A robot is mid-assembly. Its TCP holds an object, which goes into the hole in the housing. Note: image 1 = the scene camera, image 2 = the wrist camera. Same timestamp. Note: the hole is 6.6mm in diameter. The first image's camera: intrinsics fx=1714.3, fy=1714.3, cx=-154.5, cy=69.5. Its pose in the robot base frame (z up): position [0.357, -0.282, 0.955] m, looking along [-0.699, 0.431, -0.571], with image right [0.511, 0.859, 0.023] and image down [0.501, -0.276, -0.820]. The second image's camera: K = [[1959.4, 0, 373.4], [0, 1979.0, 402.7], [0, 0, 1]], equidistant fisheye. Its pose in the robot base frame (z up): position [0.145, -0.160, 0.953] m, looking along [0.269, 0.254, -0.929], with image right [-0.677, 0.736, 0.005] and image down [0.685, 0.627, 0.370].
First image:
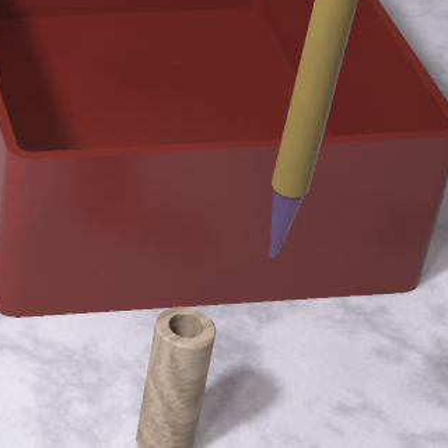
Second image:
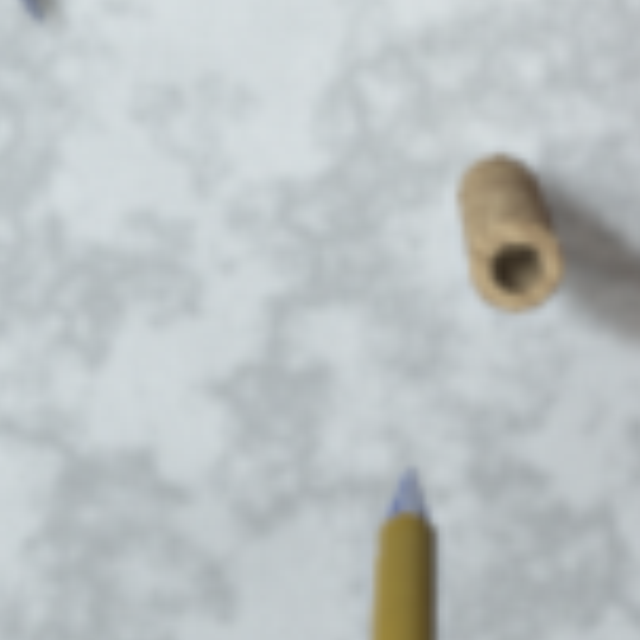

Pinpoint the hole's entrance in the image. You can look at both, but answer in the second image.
[516, 268]
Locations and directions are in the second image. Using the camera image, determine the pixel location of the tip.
[410, 471]
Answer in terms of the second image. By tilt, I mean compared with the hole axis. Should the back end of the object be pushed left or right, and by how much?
Right, 2°
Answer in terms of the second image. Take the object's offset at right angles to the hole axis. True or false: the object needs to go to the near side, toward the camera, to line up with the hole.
True
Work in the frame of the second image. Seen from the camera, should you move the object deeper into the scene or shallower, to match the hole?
Shallower
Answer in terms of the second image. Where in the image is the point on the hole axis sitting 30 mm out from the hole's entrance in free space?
[537, 355]
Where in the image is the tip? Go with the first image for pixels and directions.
[272, 256]
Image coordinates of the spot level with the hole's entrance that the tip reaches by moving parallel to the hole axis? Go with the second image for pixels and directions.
[404, 365]
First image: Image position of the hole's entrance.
[186, 325]
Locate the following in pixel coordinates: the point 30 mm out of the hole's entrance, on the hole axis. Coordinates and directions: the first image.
[208, 204]
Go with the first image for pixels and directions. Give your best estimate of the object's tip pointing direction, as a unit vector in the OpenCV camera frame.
[-0.03, 0.80, 0.60]
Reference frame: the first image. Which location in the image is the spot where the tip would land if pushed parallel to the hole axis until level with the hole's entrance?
[243, 388]
